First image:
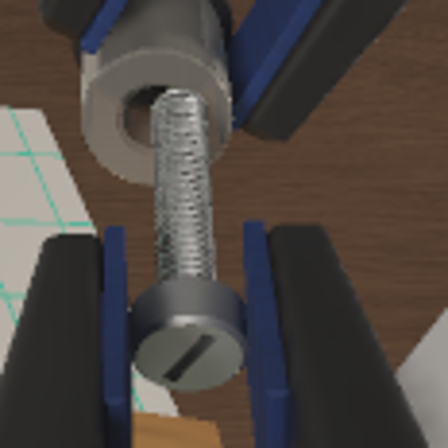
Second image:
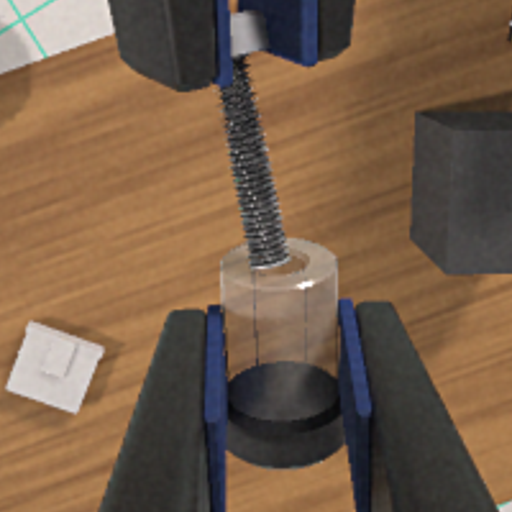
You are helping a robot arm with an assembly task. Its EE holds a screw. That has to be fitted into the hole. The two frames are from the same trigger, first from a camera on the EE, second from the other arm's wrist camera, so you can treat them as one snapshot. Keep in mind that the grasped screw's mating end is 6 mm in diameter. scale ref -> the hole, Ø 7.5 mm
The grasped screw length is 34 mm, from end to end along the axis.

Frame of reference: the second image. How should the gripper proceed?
Swing the screw's rear end 9.1° right and 15.6° closer to the camera, pivoting on its tip. Move the screw 1.1 mm right and 3.0 mm farther from the camera. Then slide it straight in.
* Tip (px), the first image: (179, 107)
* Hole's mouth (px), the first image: (156, 120)
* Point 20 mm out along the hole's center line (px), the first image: (161, 209)
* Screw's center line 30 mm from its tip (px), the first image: (188, 323)
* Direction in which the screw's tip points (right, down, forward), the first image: [-0.02, -0.72, 0.69]
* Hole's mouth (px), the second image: (278, 261)
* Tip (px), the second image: (270, 264)
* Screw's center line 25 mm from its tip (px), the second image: (234, 86)
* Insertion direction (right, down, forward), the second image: [0.04, 0.90, 0.43]
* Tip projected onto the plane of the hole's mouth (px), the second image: (270, 270)
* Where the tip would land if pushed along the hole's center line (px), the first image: (179, 103)
